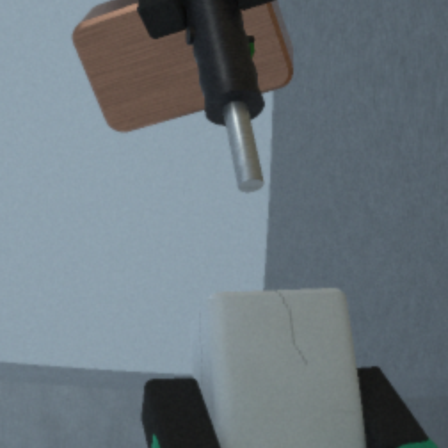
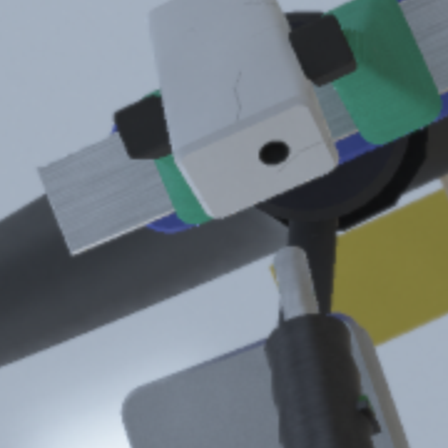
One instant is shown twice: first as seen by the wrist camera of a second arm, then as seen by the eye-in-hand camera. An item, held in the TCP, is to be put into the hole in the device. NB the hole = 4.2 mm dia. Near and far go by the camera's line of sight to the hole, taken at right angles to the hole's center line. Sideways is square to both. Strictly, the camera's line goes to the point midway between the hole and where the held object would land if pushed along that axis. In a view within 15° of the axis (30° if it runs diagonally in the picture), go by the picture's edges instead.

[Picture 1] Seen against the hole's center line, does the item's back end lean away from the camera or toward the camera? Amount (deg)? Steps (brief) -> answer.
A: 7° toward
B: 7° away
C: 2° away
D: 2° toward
Tip at (251, 186)
30 mm back along its center line: (217, 29)
If it were straight, that would be at (223, 22)
The difference has a component of 4.9 px away from the camera
At about 3.7 px/mm, that's 4.9 / 3.7 = 1.3 mm
Its back end leans asin(1.3 / 30) = 2° that way, so its tip points toward the camera
Answer: C
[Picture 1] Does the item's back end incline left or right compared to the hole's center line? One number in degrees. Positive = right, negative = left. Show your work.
Tip at (251, 186)
30 mm back along its center line: (217, 29)
If it were straight, that would be at (223, 22)
The difference has a component of 8.0 px left
At about 6.02 px/mm, that's 8.0 / 6.02 = 1.3 mm
Its back end leans asin(1.3 / 30) = 2° that way, so its tip points right
Answer: -2
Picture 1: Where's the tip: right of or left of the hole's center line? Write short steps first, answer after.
Tip at (251, 186), hole at (280, 306)
Gap along the axis ≈ 18.6 mm
Pushed straight in, it lands at (267, 308)
Its miss has a component of 13.0 px left
Scale that way ≈ 7.33 px/mm
Offset = 13.0 / 7.33 = 1.8 mm
Answer: Left
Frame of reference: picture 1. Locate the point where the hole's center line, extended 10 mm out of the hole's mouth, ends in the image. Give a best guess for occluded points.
(271, 239)
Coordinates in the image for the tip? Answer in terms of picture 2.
(289, 258)
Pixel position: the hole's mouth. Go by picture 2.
(274, 153)
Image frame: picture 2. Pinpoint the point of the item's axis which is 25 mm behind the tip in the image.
(323, 424)
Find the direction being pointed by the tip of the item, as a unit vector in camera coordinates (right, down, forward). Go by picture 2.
[0.05, -0.58, 0.81]
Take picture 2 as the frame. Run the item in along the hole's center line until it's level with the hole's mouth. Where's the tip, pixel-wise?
(260, 157)
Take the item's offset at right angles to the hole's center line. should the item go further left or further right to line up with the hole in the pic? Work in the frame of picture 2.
further right
